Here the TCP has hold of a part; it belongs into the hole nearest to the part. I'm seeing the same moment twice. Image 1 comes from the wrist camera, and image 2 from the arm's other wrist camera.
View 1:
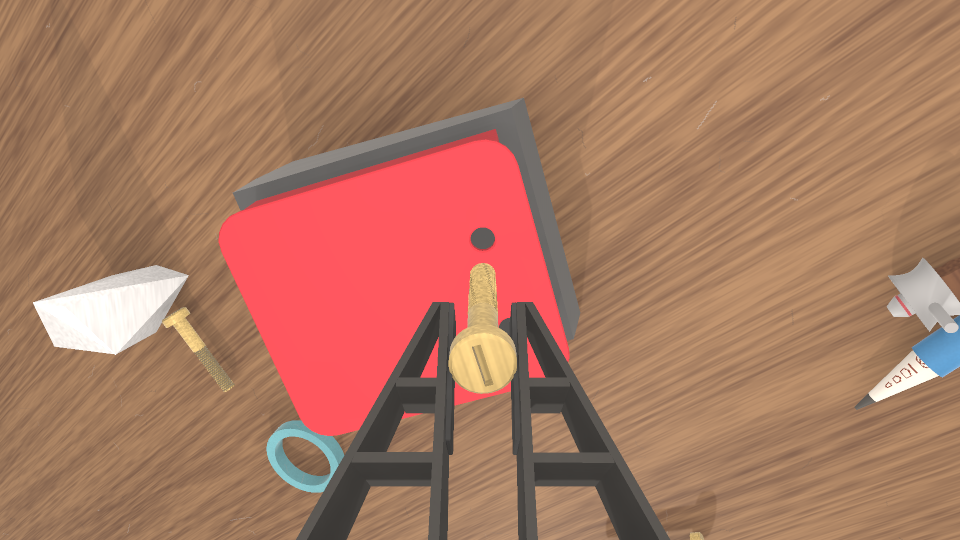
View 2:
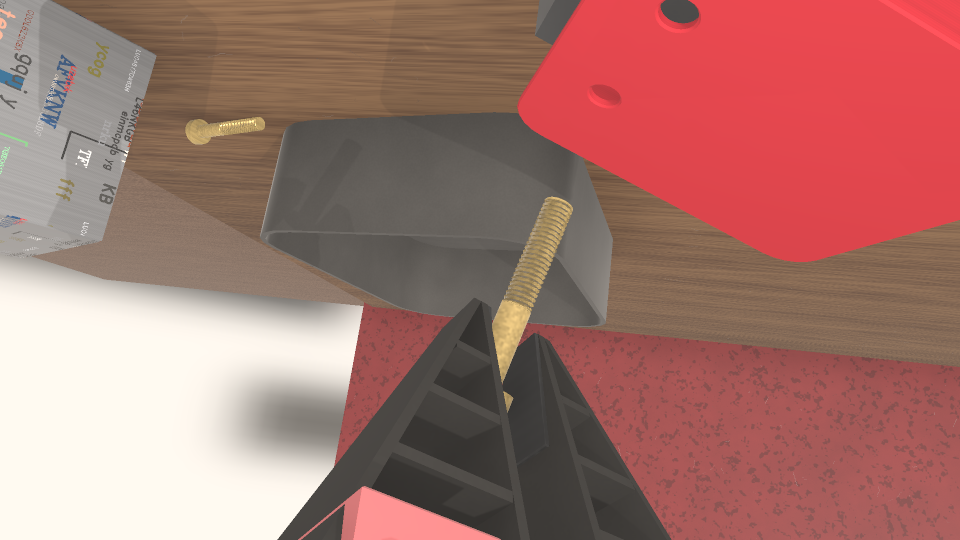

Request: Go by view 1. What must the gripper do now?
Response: It's lined up and straight, so guide it straight in.
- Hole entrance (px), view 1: (482, 239)
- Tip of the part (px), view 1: (482, 274)
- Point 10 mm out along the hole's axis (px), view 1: (482, 251)
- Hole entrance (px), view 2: (604, 96)
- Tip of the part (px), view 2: (559, 204)
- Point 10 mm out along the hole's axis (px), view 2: (587, 136)
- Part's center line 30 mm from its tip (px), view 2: (500, 344)
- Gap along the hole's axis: 26.4 mm
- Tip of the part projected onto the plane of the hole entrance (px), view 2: (604, 96)
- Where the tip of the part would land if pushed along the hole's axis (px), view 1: (482, 239)
